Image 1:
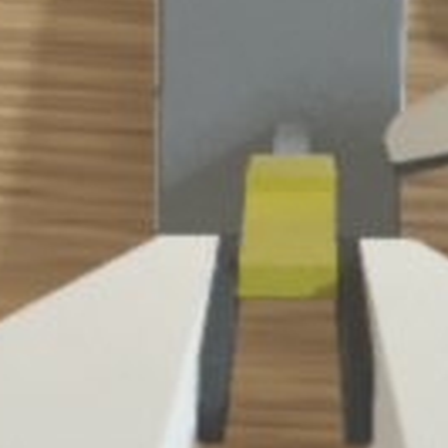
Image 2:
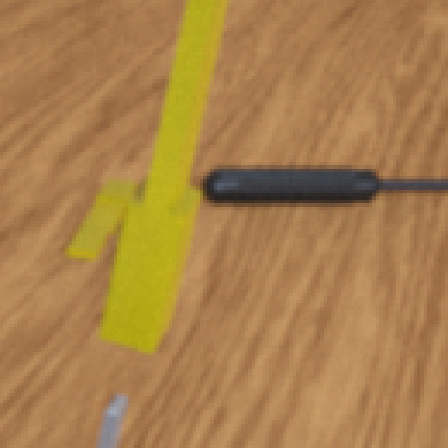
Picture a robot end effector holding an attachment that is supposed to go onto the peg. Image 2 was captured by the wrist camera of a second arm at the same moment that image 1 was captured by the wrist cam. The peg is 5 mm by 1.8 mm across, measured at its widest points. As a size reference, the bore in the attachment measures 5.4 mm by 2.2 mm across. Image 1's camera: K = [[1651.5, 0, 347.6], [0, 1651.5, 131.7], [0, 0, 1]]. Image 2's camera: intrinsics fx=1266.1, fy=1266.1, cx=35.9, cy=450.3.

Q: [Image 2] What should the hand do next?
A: It's lined up and straight, so push it straight on.

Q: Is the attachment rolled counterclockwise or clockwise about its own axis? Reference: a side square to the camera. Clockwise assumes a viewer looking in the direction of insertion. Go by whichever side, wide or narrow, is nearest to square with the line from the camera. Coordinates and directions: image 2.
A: Clockwise

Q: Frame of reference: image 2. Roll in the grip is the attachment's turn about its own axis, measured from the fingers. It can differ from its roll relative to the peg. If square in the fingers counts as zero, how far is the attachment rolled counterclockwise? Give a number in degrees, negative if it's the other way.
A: 0
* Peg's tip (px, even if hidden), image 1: (290, 172)
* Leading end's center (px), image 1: (291, 182)
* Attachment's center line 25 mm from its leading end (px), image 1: (289, 214)
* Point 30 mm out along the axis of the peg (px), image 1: (290, 207)
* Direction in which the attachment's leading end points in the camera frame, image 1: [-0.03, -0.11, 0.99]
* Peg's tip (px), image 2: (117, 402)
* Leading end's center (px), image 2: (134, 330)
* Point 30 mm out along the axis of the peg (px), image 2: (164, 191)
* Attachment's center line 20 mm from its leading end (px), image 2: (167, 184)
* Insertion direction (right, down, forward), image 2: [-0.15, 0.82, 0.54]
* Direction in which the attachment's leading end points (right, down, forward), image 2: [-0.15, 0.83, 0.54]
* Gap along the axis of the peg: 11 mm
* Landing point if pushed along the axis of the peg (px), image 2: (118, 403)
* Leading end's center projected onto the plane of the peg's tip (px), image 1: (291, 171)
